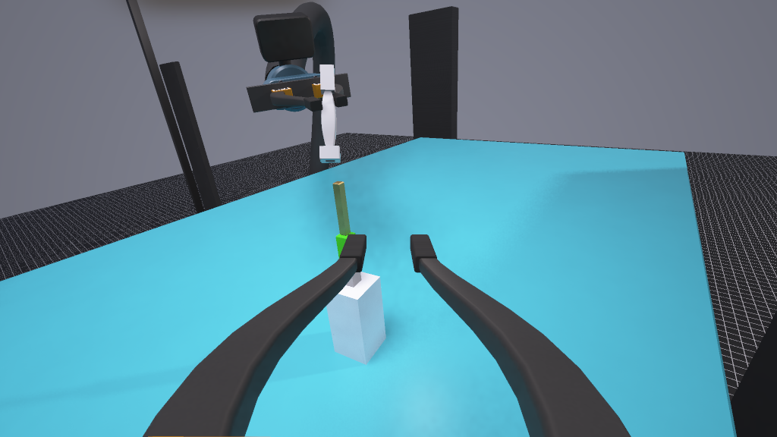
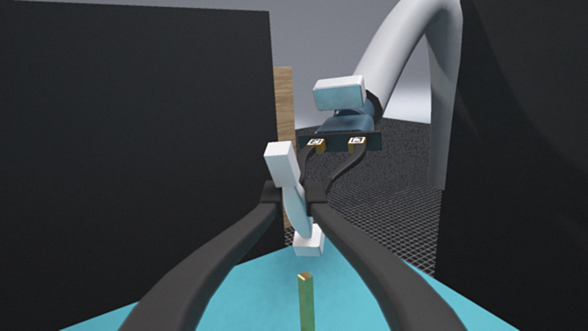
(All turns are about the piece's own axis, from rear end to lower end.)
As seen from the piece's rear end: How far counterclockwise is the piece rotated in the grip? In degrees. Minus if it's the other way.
-10
